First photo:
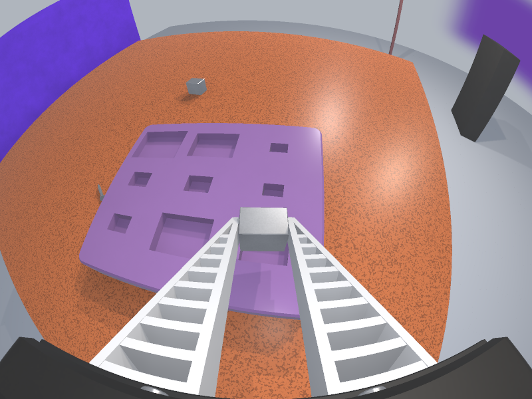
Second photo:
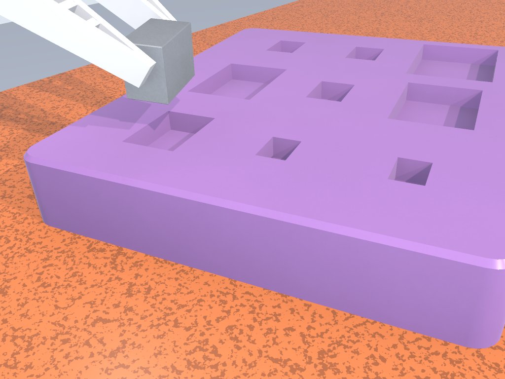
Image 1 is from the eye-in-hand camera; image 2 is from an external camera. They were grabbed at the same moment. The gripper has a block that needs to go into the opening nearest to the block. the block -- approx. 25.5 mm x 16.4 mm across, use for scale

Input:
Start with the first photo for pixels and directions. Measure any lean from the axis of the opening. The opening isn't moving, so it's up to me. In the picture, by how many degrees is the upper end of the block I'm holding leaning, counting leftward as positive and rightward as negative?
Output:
-6°

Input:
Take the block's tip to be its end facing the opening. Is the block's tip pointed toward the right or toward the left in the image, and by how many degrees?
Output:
Toward the left, 6°

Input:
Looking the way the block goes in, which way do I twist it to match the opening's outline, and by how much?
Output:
Clockwise, 9°

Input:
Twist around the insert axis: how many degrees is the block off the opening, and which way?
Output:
9°, counterclockwise

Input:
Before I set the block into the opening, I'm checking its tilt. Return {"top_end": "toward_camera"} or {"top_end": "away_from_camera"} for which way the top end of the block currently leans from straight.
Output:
{"top_end": "away_from_camera"}

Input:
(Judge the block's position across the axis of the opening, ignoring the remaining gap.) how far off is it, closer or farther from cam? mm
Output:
closer, 1 mm

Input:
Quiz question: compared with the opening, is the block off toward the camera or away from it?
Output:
Toward it
